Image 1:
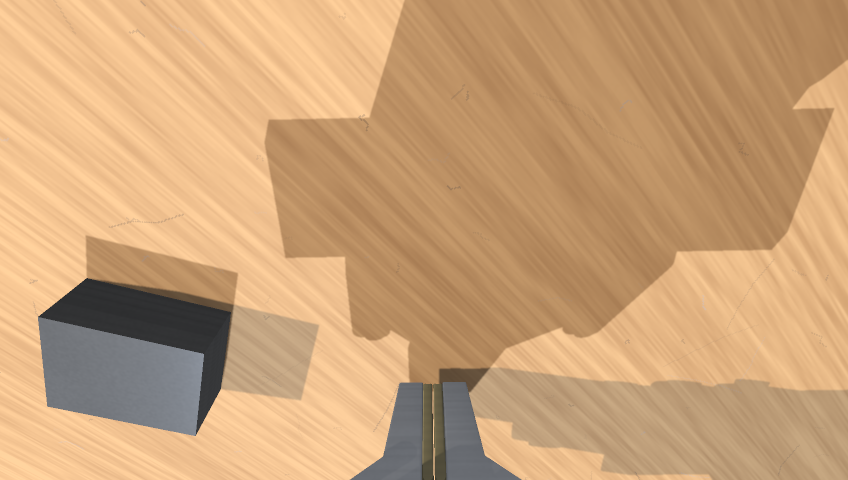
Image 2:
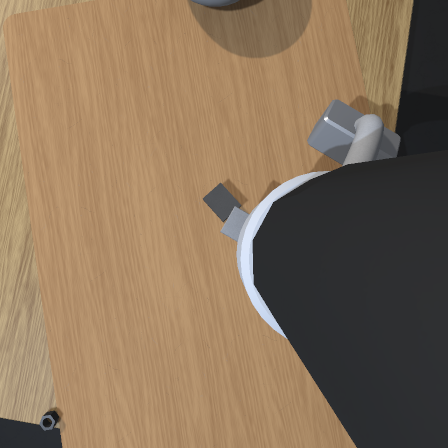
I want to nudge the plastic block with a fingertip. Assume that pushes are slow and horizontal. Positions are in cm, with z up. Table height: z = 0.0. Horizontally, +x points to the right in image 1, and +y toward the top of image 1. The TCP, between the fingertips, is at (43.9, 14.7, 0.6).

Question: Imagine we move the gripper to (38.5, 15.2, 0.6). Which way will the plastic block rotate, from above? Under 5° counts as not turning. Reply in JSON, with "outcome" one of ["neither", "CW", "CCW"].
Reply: {"outcome": "CW"}
